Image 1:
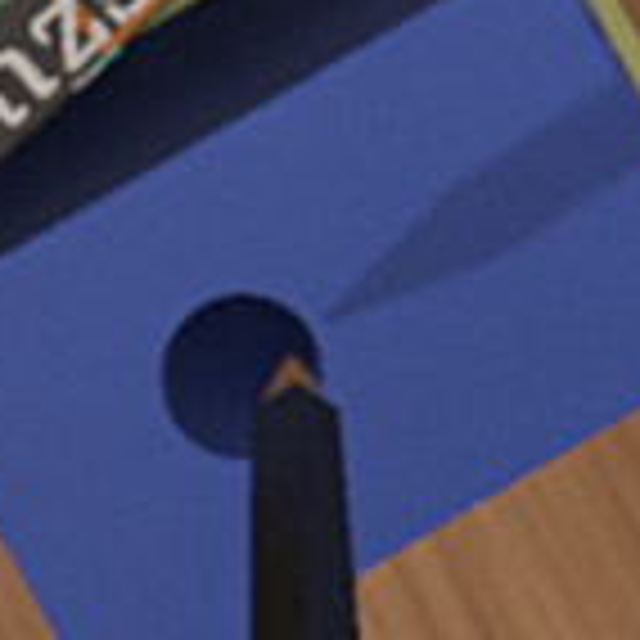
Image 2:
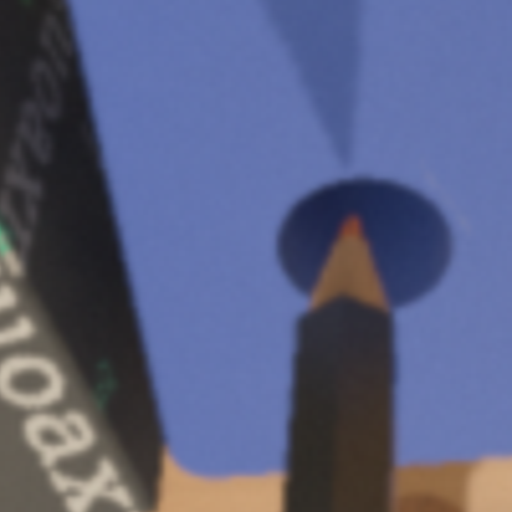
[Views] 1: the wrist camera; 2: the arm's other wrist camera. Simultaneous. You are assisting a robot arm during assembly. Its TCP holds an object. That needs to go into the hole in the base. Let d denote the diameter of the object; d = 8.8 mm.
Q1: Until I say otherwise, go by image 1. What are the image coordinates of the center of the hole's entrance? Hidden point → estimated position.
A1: (242, 376)
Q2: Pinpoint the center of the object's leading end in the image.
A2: (291, 358)
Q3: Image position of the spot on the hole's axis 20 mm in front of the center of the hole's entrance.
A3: (235, 496)
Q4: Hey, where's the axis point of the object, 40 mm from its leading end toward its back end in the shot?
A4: (301, 609)
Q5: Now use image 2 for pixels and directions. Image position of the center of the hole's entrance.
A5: (364, 247)
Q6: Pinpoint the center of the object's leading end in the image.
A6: (352, 221)
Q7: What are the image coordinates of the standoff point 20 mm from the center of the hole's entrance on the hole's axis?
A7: (366, 415)
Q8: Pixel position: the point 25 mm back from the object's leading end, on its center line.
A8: (343, 434)
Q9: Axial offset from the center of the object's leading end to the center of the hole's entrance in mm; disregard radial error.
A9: 3 mm
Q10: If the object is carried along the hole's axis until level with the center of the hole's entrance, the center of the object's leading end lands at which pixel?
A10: (352, 197)
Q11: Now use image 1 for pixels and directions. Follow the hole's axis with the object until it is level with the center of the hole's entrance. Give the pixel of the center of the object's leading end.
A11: (291, 341)
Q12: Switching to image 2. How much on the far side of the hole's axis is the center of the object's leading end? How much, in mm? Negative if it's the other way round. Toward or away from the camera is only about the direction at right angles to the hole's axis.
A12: -6
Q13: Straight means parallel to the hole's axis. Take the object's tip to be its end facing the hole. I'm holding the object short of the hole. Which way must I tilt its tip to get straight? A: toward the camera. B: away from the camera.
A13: A
